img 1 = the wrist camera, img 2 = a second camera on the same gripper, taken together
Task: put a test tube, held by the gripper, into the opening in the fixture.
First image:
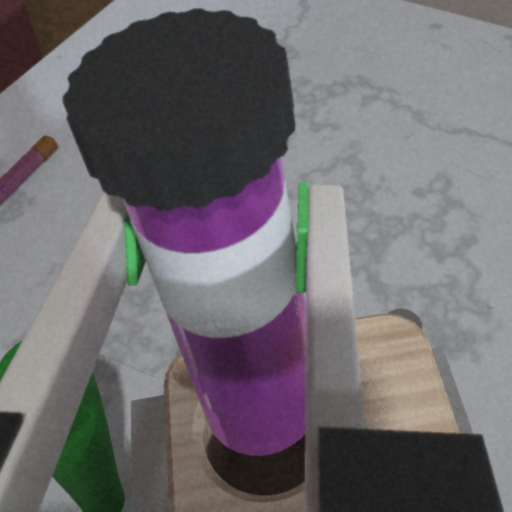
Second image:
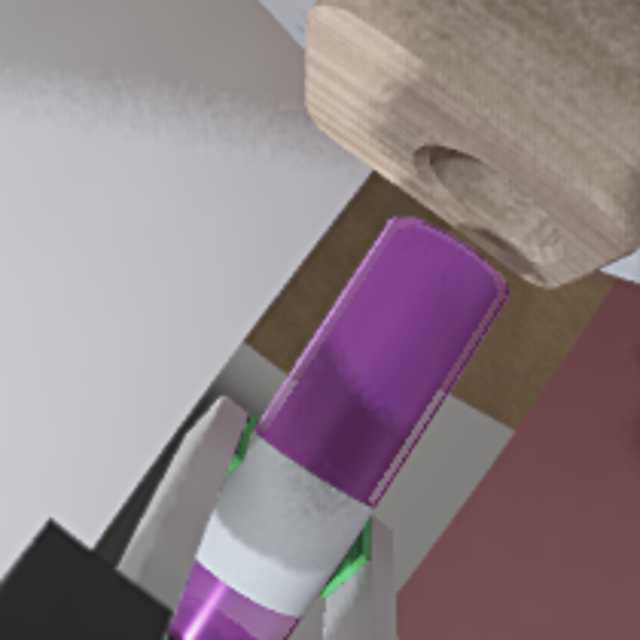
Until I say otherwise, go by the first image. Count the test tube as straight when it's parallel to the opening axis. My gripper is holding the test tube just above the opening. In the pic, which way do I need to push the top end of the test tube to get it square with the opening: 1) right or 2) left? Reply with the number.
1
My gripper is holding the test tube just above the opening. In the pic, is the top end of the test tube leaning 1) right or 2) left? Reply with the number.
2
